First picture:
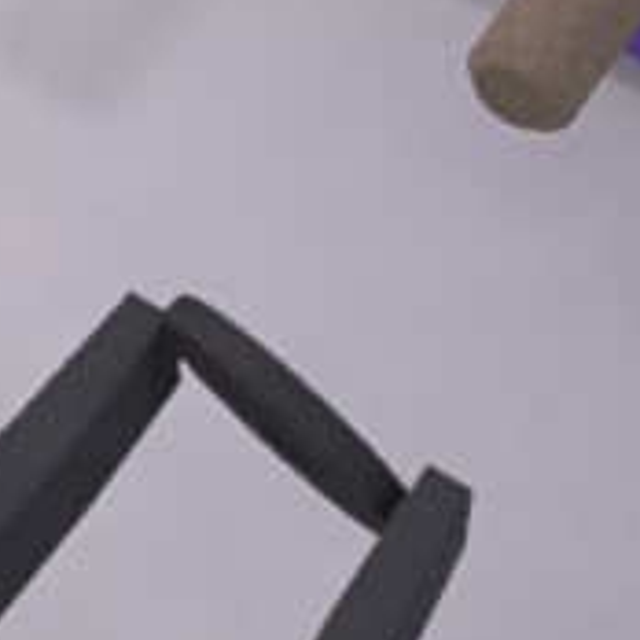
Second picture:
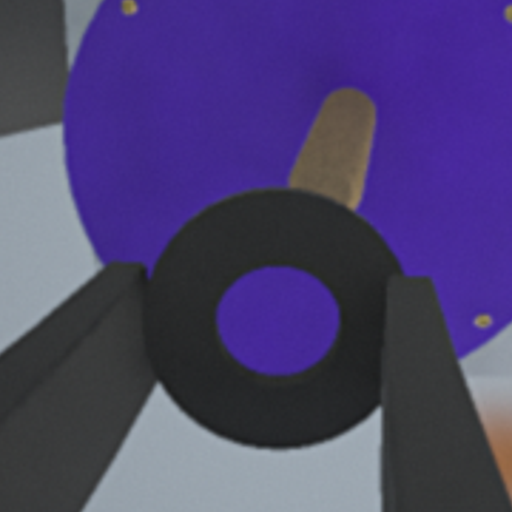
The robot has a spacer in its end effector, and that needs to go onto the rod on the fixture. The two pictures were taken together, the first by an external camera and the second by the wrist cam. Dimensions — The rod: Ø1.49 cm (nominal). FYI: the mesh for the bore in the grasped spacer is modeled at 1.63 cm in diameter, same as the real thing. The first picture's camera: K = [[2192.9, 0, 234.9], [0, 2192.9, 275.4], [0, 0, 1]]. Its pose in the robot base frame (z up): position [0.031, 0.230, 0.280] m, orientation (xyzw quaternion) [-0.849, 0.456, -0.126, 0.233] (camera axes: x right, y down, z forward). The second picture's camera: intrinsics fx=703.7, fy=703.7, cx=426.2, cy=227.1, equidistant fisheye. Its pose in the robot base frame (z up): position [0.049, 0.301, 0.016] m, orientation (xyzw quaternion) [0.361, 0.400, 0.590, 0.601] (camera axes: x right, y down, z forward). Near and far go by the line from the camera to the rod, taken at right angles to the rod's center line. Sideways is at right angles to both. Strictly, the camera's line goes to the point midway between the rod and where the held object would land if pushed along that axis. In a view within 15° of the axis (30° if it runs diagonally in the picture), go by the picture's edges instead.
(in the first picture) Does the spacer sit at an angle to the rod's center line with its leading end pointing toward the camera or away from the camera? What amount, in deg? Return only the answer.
toward, 17°
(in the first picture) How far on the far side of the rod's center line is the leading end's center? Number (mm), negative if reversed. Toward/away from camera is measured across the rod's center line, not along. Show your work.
The first picture: leading end at [299, 404], rod at [512, 98]
The second picture: leading end at [278, 318], rod at [323, 191]
Let g be the gap along the axis, d the offset away from the first picture's camera, and s the offset to the right in the first picture
s ≈ 0.9 mm
In the first picture it looks 40.6 mm out along the axis: 0.84 g + 0.55 d = 40.6
In the second picture it looks 18.0 mm out along the axis: 0.39 g - 0.92 d + 0.03 s = 18.0
Solving: g = 47.8 mm, d = 0.7 mm
Answer: 0.7
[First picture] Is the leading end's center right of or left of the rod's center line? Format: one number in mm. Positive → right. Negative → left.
0.9
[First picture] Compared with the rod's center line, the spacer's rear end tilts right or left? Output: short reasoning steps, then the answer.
Leading end at [299, 404]
10 mm back along its center line: [237, 470]
If it were straight, that would be at [249, 472]
The difference has a component of 10.8 px left
At about 9.24 px/mm, that's 10.8 / 9.24 = 1.2 mm
Its rear end leans asin(1.2 / 10) = 7° that way, so its leading end points right
Answer: left
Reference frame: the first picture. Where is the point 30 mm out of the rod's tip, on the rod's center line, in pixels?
[380, 279]
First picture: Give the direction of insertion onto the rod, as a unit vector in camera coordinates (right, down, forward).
[0.55, -0.72, 0.43]
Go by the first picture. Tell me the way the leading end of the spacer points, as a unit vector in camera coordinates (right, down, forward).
[0.68, -0.72, 0.14]
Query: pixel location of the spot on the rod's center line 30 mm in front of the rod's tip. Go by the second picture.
[301, 263]
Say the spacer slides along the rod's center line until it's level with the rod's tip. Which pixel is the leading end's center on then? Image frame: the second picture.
[320, 186]
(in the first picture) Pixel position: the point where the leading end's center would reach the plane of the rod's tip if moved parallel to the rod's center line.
[516, 105]
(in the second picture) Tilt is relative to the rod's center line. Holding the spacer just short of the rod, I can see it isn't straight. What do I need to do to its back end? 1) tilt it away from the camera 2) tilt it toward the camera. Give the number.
1
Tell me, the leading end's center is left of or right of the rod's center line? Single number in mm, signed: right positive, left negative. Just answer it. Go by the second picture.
-0.9
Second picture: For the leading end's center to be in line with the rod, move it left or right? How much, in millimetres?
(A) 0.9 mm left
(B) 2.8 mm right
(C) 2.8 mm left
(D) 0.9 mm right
D
